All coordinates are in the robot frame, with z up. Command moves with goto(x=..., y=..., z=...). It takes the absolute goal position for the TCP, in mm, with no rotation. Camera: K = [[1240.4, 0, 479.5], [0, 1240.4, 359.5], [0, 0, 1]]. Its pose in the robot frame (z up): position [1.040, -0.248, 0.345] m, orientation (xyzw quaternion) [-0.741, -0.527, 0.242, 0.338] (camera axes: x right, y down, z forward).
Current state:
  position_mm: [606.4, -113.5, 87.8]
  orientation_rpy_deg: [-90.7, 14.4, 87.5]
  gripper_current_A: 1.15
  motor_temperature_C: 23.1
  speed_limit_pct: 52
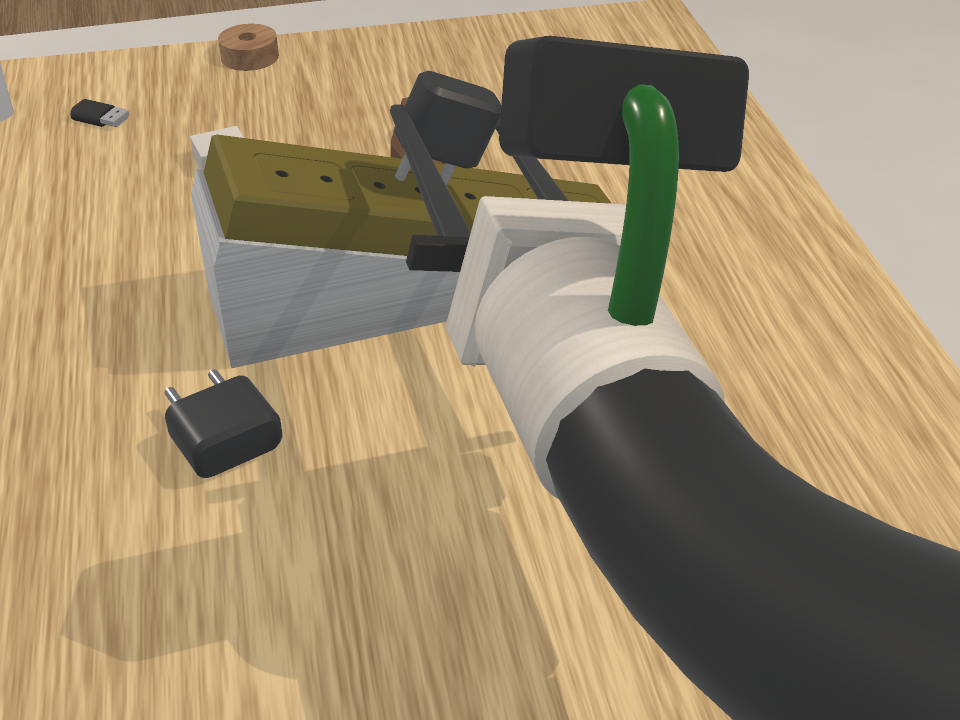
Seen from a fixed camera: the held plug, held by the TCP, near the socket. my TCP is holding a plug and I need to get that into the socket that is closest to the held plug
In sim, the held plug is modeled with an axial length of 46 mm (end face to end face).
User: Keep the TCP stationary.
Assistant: goto(x=606.4, y=-113.5, z=87.8)
